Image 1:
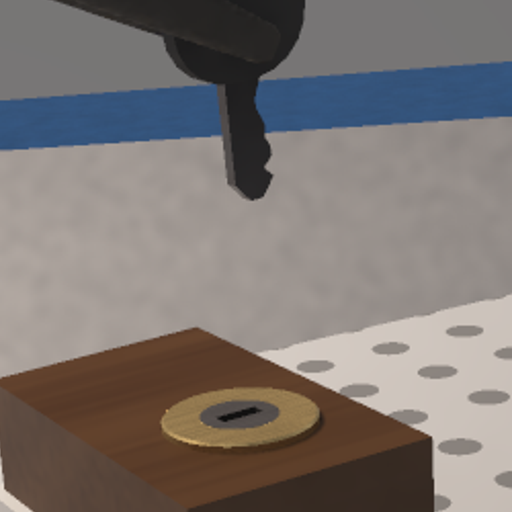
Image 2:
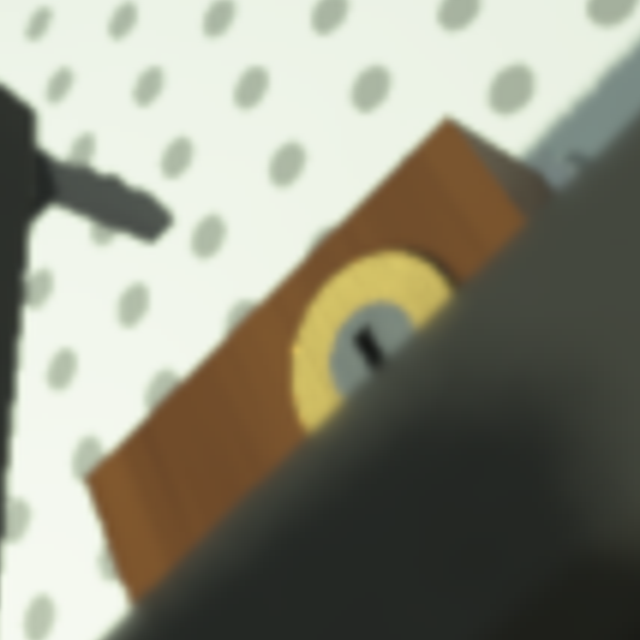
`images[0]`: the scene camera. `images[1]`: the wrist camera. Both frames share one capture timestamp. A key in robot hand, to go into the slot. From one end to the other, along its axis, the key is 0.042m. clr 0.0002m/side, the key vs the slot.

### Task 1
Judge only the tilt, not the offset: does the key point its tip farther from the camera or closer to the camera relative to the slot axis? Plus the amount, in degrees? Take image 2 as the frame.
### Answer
Farther, 3°

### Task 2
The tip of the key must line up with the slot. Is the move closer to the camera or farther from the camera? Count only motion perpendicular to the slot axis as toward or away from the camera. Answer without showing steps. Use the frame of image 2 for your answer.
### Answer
Closer

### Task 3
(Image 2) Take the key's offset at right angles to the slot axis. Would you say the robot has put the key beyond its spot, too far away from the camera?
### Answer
Yes
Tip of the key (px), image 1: [253, 197]
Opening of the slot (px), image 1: [239, 414]
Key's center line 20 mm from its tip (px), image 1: [239, 71]
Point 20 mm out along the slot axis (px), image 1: [231, 299]
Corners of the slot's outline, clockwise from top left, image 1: [215, 417], [254, 406], [263, 411], [223, 422]
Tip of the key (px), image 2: [166, 222]
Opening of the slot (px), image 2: [372, 353]
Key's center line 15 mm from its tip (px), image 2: [62, 179]
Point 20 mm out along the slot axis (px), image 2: [263, 307]
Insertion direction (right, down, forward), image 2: [0.67, 0.34, 0.66]
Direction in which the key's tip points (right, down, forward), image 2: [0.65, 0.31, 0.70]
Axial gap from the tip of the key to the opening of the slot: 36.5 mm
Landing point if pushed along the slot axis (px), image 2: [376, 317]
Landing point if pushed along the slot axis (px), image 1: [266, 414]
